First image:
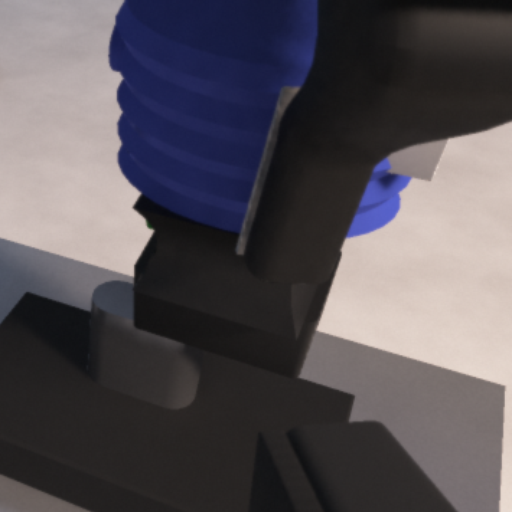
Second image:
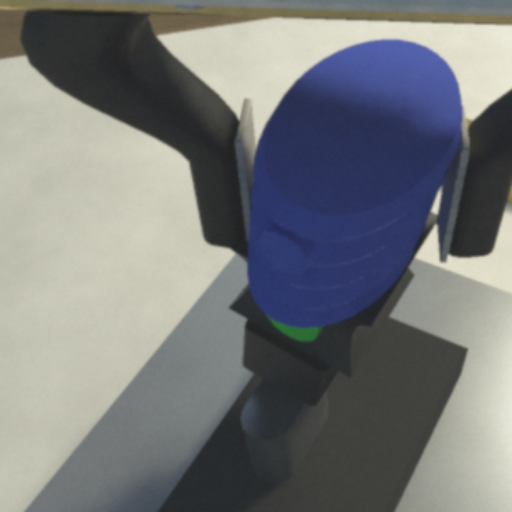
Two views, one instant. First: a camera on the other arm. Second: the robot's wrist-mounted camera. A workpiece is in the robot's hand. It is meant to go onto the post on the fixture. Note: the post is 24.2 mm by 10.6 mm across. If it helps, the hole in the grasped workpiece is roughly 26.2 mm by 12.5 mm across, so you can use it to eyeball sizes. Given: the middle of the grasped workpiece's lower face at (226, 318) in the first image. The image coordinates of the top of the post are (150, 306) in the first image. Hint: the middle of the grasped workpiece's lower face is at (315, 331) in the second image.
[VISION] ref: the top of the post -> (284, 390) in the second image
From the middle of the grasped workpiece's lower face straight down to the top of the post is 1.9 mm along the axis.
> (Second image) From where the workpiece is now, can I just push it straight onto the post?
Not yet. Swing the workpiece's back end 8° left and 7° to the far side, pivoting on its bottom. Move the workpiece 0.73 cm left and 1.27 cm to the near side. Then push it straight on.

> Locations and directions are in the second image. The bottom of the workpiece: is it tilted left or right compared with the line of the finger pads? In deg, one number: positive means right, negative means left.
-8

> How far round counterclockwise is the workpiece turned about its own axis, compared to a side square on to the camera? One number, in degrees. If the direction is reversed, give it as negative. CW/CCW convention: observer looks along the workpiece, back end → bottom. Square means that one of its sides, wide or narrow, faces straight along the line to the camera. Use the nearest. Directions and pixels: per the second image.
-18

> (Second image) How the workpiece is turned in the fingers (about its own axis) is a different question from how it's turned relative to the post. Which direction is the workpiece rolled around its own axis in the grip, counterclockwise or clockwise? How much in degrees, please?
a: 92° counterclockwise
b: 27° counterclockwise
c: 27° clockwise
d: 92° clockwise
c

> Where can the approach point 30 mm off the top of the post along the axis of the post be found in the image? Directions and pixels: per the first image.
(169, 169)

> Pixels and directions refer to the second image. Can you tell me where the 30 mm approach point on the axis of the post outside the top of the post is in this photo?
(273, 297)

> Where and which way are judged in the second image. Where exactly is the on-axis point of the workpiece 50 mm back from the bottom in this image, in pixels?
(356, 165)

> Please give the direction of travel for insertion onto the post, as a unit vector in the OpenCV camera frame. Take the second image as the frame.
[0.01, 0.59, 0.81]

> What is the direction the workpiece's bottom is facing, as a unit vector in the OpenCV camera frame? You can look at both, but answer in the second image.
[-0.14, 0.50, 0.85]

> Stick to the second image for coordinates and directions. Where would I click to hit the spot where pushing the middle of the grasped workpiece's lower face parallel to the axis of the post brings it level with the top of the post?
(315, 336)

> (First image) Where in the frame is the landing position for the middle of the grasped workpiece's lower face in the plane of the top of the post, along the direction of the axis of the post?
(225, 326)

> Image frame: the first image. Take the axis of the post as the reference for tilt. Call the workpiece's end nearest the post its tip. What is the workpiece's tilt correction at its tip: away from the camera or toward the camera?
The tip needs 10° toward the camera.
